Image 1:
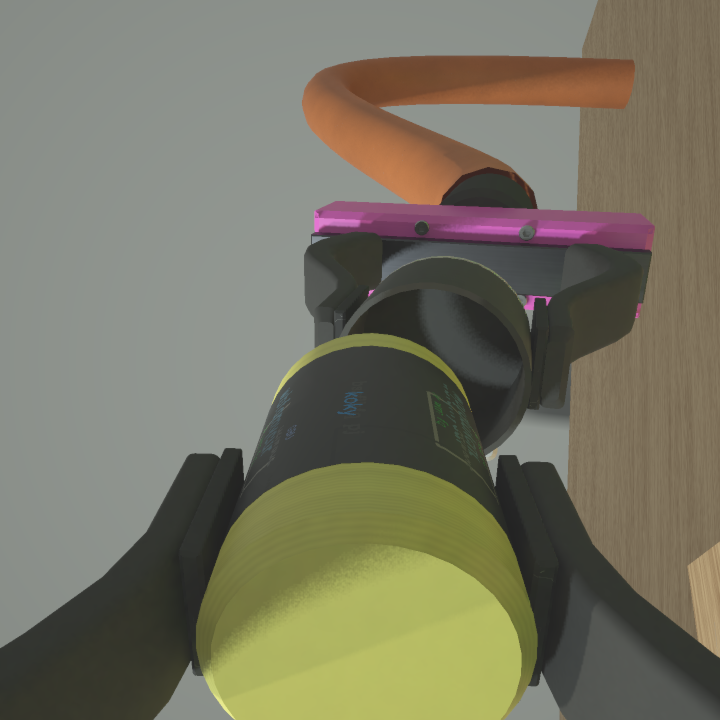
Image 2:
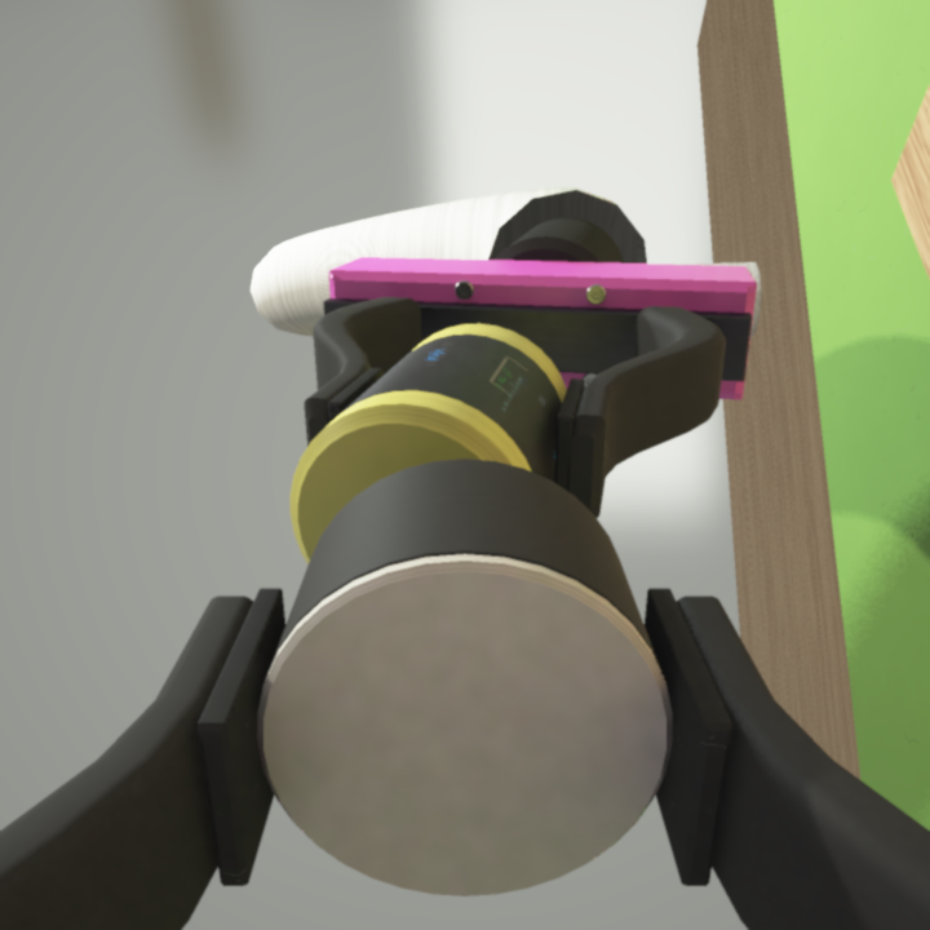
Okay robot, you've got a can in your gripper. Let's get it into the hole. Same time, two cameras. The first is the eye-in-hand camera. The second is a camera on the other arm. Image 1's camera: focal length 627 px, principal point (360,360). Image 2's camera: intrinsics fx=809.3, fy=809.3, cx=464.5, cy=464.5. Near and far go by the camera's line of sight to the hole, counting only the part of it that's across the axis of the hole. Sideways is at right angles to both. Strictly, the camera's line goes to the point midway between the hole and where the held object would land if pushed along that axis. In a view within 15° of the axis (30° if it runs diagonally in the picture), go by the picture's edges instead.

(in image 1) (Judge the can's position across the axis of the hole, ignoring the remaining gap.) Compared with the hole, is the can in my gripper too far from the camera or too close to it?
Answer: It's too far from the camera.
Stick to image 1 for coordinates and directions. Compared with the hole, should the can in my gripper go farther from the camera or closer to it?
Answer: It should go closer to the camera.
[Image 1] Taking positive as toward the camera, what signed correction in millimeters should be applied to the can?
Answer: +5.6 mm
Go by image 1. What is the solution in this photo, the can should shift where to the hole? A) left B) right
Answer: B
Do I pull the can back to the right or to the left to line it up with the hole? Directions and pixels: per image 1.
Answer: right
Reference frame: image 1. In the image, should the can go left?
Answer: No
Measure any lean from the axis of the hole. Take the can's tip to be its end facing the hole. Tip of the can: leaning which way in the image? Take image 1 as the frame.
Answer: Left
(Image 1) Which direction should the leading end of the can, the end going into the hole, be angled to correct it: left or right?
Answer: right
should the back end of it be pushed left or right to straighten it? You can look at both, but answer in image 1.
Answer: left
